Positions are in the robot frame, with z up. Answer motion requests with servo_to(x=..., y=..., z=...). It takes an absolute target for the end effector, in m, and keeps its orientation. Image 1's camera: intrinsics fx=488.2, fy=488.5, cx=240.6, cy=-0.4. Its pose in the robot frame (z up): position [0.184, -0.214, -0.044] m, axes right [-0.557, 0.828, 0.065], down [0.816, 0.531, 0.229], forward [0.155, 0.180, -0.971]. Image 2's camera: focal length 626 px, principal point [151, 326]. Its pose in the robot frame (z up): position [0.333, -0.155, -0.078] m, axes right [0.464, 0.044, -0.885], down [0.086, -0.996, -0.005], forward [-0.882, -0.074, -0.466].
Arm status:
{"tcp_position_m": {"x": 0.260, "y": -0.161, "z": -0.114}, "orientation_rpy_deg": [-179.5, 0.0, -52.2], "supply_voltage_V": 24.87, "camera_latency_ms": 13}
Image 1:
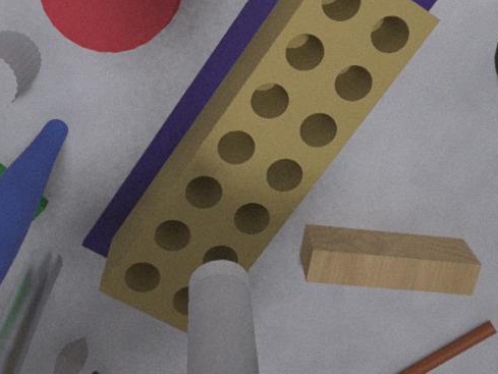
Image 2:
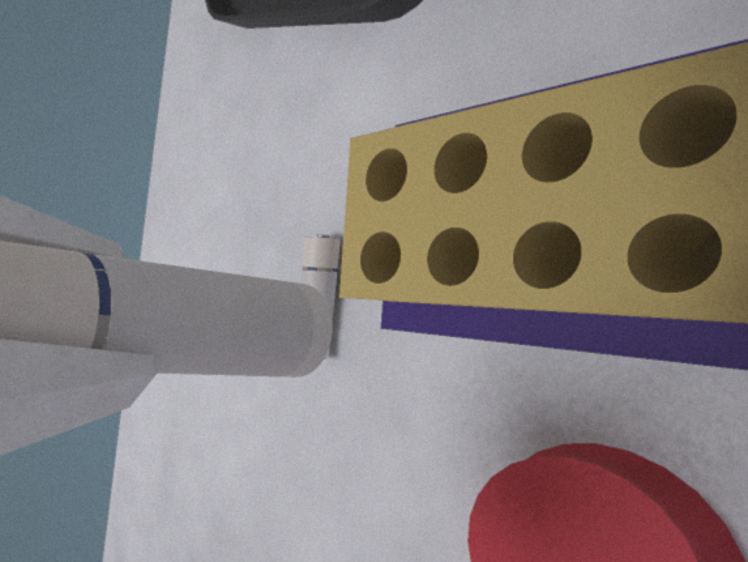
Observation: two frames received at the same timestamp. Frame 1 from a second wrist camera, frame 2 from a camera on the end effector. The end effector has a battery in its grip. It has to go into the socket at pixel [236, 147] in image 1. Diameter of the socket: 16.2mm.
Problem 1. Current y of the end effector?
-0.161
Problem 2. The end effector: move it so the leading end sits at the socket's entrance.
servo_to(x=0.269, y=-0.144, z=-0.204)
